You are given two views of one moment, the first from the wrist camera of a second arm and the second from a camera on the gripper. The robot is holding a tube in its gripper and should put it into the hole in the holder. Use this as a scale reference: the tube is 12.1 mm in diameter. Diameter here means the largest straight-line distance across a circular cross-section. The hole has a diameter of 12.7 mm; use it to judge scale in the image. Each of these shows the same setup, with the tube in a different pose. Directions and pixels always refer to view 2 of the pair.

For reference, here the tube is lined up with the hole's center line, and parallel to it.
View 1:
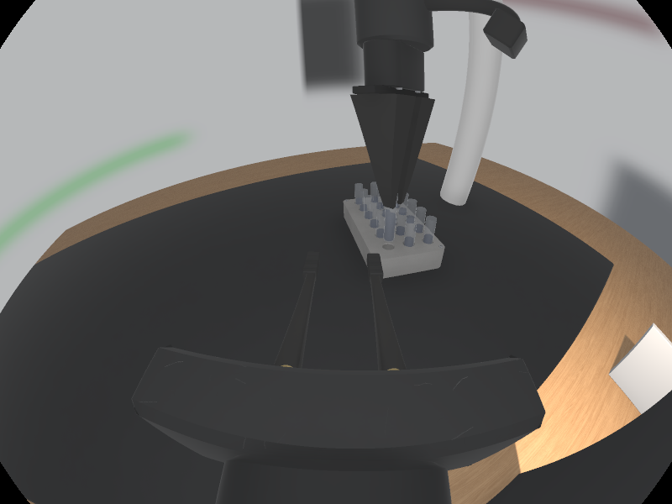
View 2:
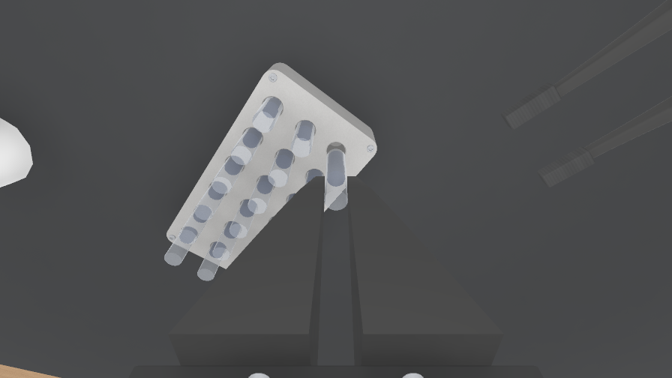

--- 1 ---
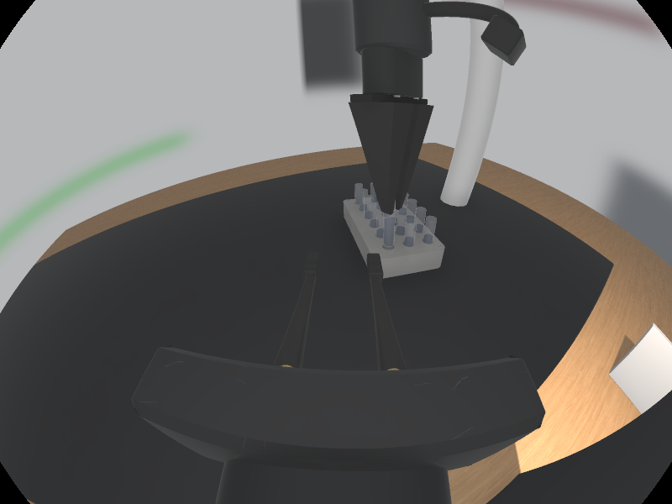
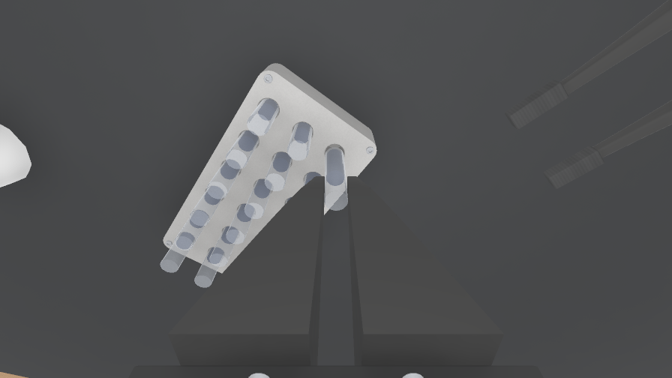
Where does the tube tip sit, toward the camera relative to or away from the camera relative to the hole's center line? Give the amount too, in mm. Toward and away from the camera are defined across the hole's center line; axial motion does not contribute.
0 mm

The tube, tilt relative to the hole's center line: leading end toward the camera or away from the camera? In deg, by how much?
2° toward

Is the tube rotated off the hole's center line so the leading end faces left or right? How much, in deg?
1° left
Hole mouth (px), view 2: [334, 153]
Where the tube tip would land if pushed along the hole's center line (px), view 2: [334, 153]

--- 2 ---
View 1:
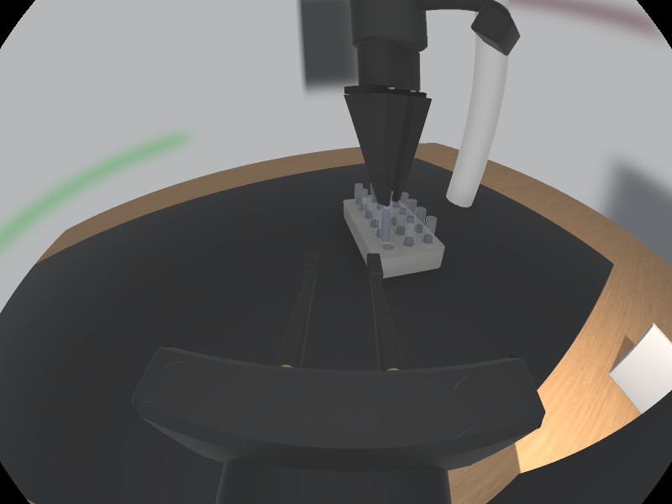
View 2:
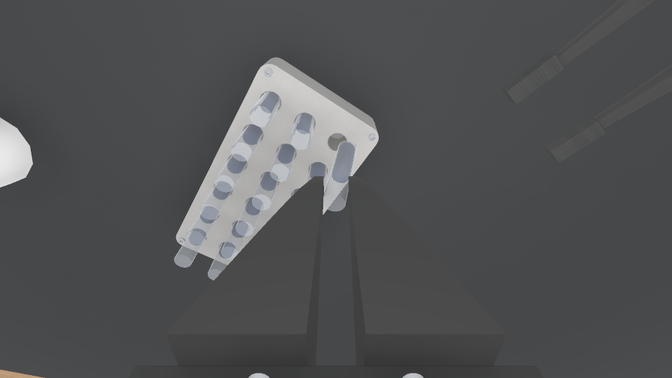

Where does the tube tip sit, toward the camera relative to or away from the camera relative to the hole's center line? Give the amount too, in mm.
0 mm

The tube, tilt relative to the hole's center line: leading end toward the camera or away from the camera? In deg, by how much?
9° toward

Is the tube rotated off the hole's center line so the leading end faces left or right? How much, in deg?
10° right
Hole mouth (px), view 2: [337, 142]
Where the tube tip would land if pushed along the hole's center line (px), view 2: [347, 142]

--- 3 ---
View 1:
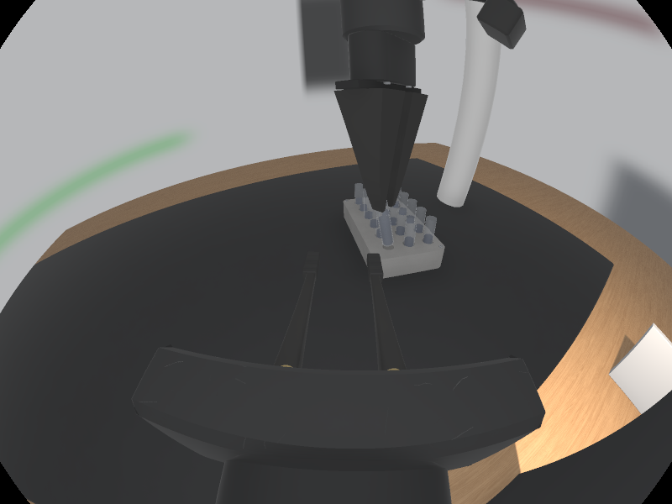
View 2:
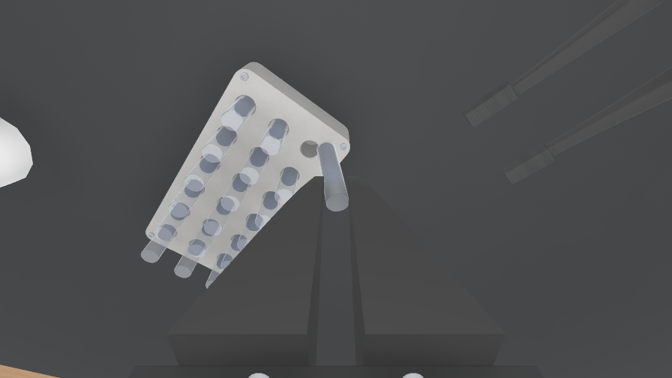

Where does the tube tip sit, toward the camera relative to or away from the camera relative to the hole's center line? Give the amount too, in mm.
8 mm toward

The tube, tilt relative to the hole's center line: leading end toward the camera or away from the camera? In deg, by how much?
8° toward

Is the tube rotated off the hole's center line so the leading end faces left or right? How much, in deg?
9° left
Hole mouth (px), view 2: [309, 149]
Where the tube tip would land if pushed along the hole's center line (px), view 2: [326, 140]

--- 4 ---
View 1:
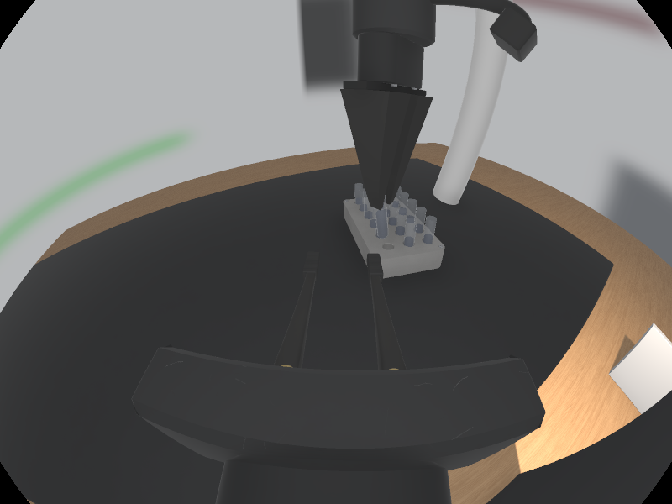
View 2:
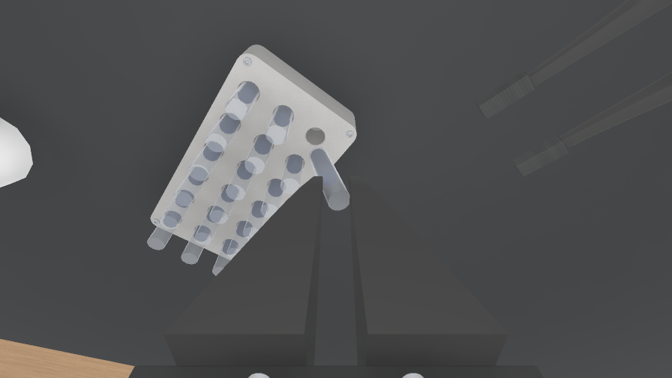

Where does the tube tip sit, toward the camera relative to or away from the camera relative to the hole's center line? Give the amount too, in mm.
6 mm away

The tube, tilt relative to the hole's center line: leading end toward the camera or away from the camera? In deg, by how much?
3° away

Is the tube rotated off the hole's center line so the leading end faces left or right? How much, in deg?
14° left
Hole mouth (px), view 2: [315, 136]
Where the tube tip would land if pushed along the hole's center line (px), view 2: [318, 145]
